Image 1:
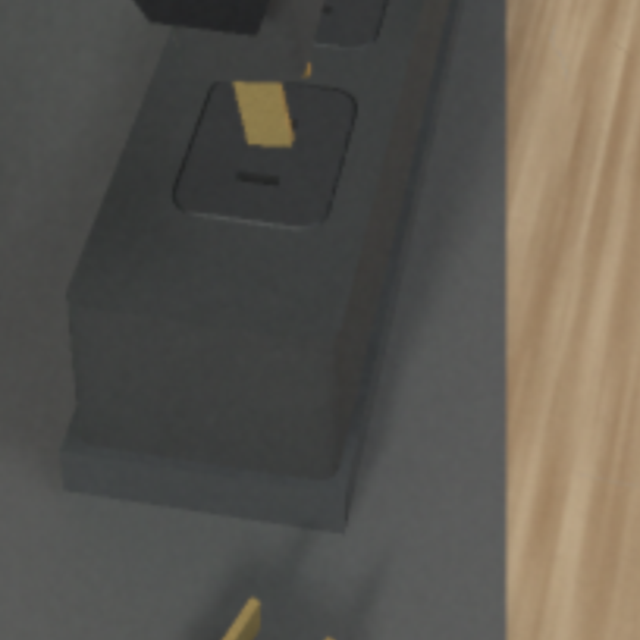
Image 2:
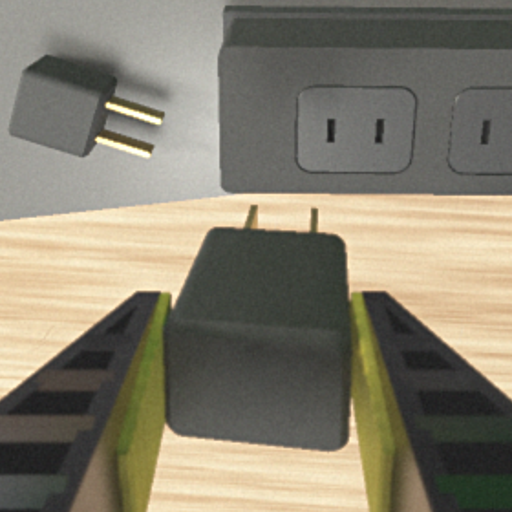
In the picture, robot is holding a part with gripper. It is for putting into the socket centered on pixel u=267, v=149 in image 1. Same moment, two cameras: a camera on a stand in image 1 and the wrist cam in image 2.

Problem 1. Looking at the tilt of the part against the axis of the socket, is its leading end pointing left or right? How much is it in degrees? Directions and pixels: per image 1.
Right, 8°
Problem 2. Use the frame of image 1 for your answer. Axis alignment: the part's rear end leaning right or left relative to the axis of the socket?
Left
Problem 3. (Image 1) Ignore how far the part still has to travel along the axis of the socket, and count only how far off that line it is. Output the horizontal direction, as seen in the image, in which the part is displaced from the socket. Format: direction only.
right
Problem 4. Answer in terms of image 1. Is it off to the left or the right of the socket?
right
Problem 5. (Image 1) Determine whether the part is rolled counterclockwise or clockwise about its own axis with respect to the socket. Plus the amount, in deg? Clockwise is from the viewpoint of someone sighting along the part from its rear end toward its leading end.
Counterclockwise, 1°
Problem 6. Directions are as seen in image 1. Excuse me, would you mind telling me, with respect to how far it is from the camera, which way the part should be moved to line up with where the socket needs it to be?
Farther from the camera
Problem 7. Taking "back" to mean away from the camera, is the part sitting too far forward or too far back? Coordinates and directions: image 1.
too far forward
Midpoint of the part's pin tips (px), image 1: [280, 108]
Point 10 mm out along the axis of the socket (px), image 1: [266, 103]
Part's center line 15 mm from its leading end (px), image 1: [264, 38]
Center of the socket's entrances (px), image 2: [355, 130]
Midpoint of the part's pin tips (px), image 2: [284, 219]
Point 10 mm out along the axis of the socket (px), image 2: [361, 148]
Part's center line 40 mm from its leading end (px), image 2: [258, 365]
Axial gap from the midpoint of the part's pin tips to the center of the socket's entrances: 28.8 mm
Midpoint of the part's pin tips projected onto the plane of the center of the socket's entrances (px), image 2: [282, 153]
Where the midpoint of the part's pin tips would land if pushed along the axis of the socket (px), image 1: [281, 245]
